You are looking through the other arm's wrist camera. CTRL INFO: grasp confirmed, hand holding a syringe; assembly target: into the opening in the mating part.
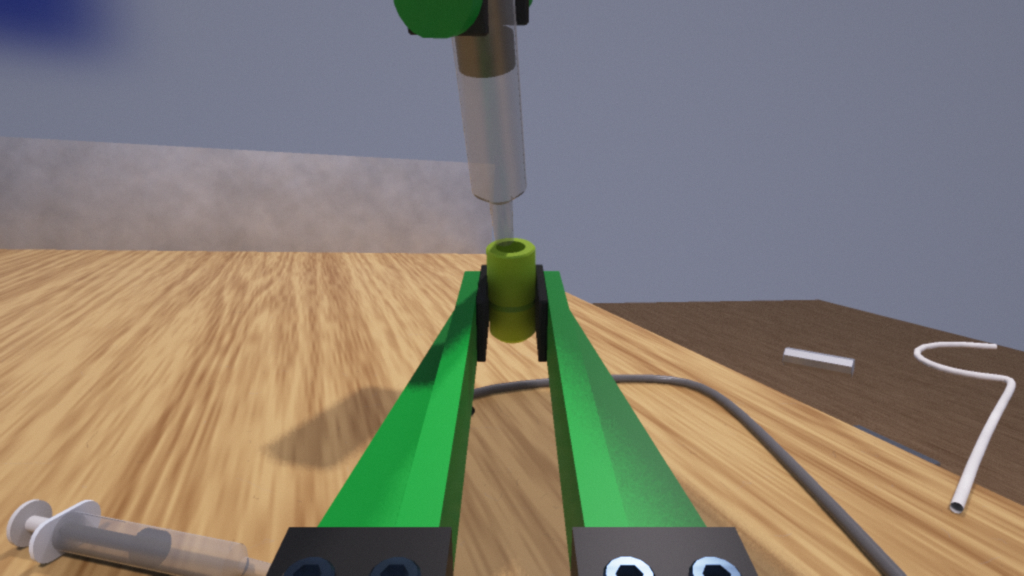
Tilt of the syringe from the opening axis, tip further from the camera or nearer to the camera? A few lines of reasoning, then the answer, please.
If it were straight, the syringe would be seen about 67° from end-on
It's seen about 53° from end-on
Its back end leans 67 - 53 = 14° nearer to the camera, so its tip points further from the camera
So: further
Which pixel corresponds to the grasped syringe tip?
(504, 240)
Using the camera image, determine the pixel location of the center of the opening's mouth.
(510, 246)
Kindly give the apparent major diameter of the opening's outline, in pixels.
30 px
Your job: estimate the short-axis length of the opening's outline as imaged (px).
12 px
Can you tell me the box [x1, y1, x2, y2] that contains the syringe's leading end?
[495, 235, 513, 246]
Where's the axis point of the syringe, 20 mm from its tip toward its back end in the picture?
(497, 167)
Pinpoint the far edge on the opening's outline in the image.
(510, 241)
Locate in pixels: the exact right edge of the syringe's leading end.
(513, 240)
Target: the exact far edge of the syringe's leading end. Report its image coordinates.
(504, 235)
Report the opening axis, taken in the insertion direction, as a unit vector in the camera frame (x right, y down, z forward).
[0.02, 0.89, 0.46]
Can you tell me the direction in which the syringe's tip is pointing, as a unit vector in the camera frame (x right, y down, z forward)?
[0.07, 0.75, 0.66]
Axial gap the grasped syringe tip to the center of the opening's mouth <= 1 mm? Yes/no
yes
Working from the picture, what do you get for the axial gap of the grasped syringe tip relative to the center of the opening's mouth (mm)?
0.7 mm
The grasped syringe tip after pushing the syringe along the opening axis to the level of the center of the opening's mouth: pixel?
(504, 243)
